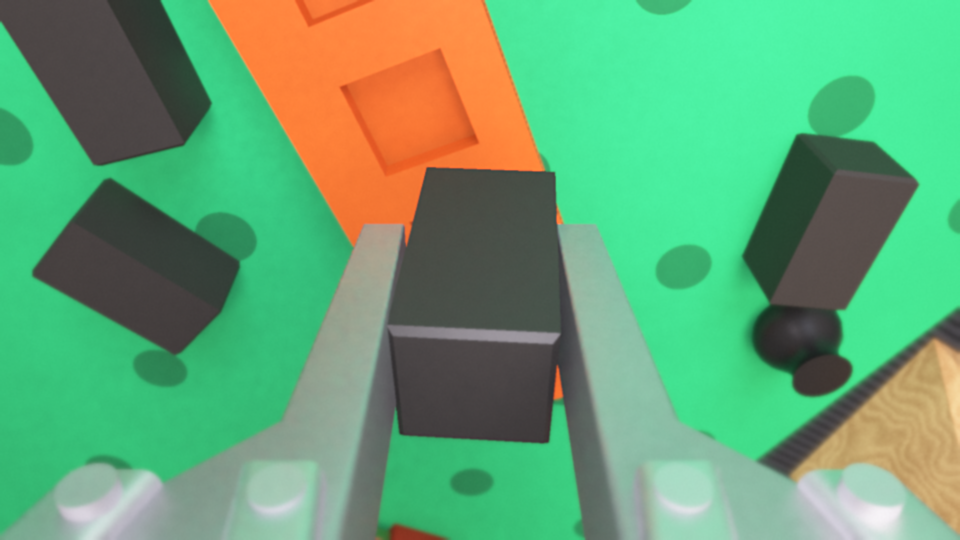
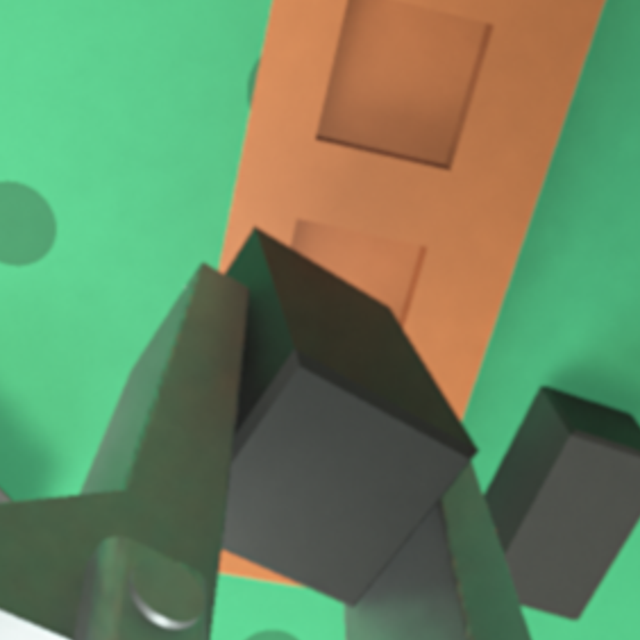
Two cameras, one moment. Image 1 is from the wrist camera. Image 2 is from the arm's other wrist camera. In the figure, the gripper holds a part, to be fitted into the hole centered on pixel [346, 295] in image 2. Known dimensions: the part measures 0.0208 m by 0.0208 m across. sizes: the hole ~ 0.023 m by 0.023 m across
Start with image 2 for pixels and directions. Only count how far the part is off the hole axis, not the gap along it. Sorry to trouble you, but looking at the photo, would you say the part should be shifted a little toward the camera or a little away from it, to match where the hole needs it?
away

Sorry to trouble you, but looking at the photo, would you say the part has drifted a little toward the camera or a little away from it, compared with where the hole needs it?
toward

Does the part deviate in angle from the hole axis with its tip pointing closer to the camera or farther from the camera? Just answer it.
Closer

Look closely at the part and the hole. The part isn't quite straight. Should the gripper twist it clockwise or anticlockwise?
anticlockwise

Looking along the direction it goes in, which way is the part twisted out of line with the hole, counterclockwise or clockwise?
It's twisted 20° clockwise out of line.

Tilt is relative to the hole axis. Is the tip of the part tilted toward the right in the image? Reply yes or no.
no

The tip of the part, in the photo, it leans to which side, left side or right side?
left

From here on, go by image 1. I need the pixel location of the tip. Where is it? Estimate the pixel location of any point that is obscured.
(490, 219)

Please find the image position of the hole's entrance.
(411, 116)

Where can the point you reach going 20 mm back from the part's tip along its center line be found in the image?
(482, 295)

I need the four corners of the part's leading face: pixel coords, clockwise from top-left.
(433, 169), (549, 173), (542, 265), (437, 260)

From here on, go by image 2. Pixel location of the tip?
(278, 330)

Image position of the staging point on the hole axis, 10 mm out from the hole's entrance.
(350, 316)

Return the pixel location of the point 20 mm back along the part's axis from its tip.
(299, 400)

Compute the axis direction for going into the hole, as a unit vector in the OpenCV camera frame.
[-0.02, -0.43, 0.90]

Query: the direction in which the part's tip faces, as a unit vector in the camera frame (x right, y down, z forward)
[-0.13, -0.44, 0.89]

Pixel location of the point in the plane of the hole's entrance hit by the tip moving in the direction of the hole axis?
(277, 243)

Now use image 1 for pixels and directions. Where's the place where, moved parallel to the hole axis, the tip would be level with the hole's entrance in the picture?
(481, 120)

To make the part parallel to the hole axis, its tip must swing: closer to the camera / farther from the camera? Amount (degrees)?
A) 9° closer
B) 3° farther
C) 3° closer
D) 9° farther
B

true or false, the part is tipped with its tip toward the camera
true
